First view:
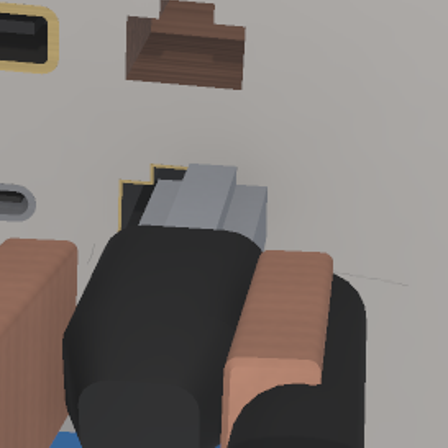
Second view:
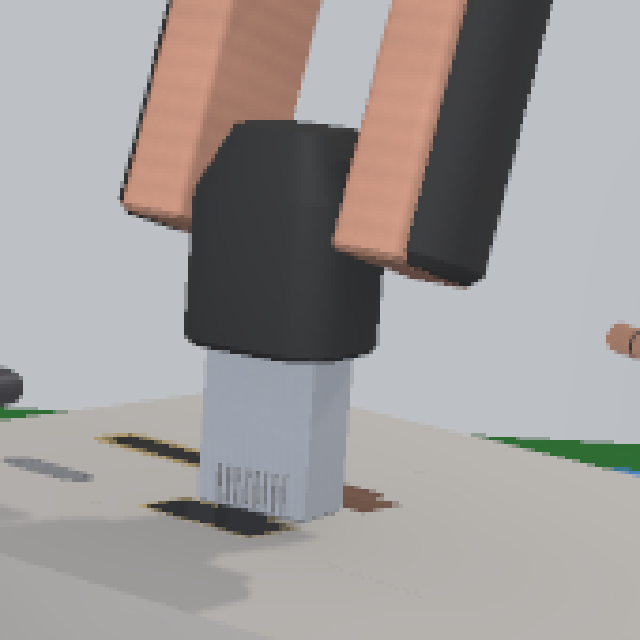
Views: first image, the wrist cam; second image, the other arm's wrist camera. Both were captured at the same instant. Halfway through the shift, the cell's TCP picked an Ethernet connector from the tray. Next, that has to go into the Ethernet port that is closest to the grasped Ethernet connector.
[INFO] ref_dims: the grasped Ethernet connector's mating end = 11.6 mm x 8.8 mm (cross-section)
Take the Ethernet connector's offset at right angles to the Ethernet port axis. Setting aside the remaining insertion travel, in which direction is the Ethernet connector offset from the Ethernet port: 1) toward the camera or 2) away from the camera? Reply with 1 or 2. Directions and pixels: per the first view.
1
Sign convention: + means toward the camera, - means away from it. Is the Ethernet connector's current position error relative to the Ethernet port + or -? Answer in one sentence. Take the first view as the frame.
The error is +.
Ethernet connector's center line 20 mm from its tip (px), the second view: x=284, y=292
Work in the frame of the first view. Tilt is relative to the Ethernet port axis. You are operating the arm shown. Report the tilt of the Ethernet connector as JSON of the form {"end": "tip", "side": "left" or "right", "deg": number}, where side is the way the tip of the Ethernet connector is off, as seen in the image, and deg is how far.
{"end": "tip", "side": "right", "deg": 2}
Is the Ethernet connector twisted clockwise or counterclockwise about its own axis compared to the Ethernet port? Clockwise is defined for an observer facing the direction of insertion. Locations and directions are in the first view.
Counterclockwise
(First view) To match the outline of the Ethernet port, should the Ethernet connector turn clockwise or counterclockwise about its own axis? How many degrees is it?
2° clockwise
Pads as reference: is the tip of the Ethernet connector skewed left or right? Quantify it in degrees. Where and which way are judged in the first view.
2° right
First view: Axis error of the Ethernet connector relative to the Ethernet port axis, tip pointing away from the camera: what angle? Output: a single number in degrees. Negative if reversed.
-3
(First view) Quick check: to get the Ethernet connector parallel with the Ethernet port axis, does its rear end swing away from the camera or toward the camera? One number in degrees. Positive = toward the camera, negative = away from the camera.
3
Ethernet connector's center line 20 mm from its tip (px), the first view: x=176, y=316
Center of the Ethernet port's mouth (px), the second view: x=217, y=517
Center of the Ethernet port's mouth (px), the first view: x=177, y=216
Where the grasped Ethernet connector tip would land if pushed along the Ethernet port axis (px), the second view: x=266, y=524
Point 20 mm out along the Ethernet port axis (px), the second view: x=243, y=305
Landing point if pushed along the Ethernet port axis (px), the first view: x=215, y=201
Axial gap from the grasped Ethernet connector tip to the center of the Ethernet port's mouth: 1.7 mm
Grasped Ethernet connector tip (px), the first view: x=213, y=208
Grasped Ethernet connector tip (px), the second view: x=268, y=506
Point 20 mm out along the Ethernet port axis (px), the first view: x=143, y=317
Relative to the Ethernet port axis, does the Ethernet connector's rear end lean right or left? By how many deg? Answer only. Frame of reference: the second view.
3° left
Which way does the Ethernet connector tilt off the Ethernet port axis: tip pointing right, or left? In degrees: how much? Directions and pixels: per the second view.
3° right
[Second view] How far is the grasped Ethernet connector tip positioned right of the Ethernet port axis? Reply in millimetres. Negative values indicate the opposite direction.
4.6
